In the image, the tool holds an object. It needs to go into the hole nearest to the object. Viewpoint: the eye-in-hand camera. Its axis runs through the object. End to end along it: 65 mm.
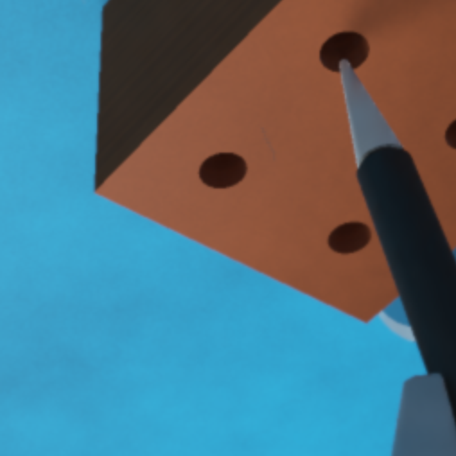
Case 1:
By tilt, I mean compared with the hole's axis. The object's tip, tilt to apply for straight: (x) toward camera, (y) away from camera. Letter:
y
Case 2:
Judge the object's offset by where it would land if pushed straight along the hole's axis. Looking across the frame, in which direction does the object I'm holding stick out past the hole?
To the left.
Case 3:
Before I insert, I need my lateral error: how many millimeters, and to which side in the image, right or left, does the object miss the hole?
0.6 mm, left
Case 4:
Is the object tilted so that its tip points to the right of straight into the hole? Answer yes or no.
no
